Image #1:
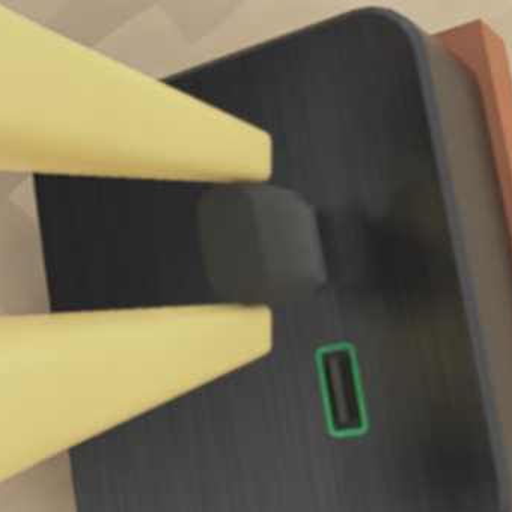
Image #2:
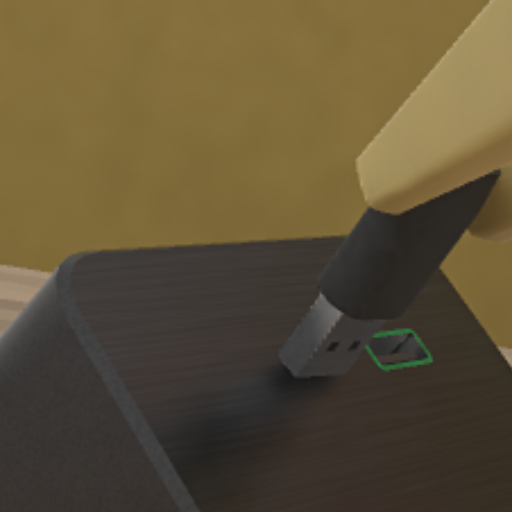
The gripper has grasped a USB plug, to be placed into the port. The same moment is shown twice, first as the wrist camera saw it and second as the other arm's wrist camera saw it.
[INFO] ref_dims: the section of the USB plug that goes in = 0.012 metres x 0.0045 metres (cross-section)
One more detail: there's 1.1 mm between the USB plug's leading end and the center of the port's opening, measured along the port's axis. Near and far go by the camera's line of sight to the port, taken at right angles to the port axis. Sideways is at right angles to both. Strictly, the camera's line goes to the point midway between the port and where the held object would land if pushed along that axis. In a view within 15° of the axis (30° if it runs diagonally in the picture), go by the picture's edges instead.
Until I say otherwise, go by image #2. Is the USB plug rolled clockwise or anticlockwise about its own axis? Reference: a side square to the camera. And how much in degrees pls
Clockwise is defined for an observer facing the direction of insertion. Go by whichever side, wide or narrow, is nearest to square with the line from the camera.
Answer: clockwise, 26°

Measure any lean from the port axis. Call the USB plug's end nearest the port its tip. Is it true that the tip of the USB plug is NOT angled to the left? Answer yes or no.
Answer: yes

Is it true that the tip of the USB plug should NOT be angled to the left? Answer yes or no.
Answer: no

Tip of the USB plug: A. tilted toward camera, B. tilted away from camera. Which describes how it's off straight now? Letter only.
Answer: A

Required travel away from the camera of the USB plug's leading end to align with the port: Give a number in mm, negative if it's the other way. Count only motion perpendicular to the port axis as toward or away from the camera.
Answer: 22

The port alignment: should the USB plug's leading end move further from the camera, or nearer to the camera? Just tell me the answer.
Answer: further

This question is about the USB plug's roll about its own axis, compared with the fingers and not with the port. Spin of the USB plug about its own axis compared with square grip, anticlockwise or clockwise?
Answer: anticlockwise

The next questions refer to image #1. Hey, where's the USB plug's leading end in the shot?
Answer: (307, 246)

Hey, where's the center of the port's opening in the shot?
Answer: (341, 389)

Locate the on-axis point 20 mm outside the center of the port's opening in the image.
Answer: (283, 399)

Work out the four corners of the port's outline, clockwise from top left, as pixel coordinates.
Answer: (320, 352), (349, 347), (363, 428), (334, 432)

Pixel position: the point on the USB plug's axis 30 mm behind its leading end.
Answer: (248, 243)

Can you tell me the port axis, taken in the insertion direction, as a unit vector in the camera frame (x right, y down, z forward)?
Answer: [0.51, 0.05, 0.86]

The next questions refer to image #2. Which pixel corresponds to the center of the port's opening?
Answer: (397, 349)

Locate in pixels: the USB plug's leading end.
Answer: (310, 365)

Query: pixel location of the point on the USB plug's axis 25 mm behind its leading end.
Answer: (412, 225)

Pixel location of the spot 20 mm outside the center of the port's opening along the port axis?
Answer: (483, 263)

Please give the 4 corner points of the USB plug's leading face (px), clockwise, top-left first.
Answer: (275, 356), (325, 353), (345, 375), (295, 378)

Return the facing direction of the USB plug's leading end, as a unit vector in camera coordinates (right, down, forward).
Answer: [-0.53, 0.78, 0.32]

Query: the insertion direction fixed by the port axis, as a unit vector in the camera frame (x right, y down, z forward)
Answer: [-0.59, 0.67, 0.46]

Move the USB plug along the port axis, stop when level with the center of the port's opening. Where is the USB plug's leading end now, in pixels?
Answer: (306, 370)

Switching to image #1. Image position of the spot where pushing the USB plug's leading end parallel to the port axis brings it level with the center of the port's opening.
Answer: (310, 247)

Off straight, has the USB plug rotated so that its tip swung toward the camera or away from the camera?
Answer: Away from the camera

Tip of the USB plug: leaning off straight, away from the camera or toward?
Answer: Away

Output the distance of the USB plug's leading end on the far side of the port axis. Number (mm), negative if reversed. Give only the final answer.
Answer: 5

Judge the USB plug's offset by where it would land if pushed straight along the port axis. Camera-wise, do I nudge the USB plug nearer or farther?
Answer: nearer
